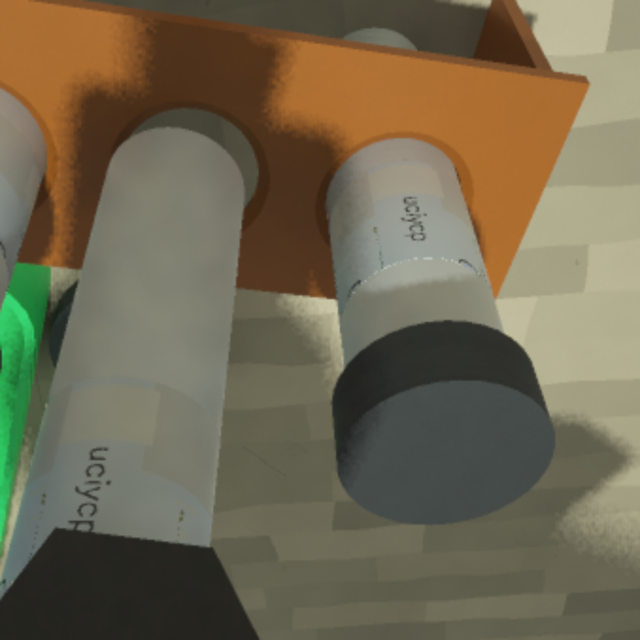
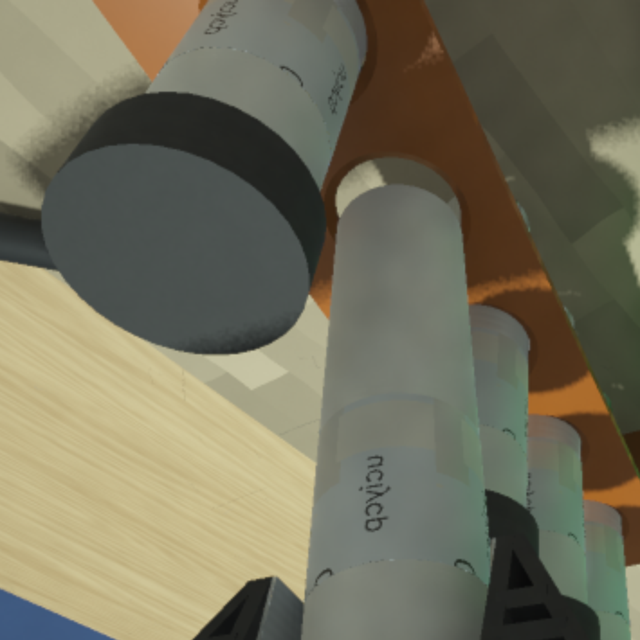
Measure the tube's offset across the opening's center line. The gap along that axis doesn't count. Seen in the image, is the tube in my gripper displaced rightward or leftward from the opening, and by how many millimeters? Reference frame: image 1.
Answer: Leftward, 2 mm
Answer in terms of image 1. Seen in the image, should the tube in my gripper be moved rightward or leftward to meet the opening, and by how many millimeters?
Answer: Rightward, 2 mm
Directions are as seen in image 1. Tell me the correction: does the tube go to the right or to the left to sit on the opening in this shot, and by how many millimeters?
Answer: To the right, 2 millimeters
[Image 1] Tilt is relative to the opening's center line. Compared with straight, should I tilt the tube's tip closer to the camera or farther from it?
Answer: Farther from the camera.
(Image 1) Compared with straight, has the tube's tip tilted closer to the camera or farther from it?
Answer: Closer to the camera.
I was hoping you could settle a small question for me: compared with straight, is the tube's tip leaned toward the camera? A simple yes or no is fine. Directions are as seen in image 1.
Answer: Yes
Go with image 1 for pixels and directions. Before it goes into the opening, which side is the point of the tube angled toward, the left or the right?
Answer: It's angled toward the right.
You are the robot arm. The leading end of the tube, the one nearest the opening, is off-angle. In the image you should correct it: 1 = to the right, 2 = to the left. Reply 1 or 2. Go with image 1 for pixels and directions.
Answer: 2
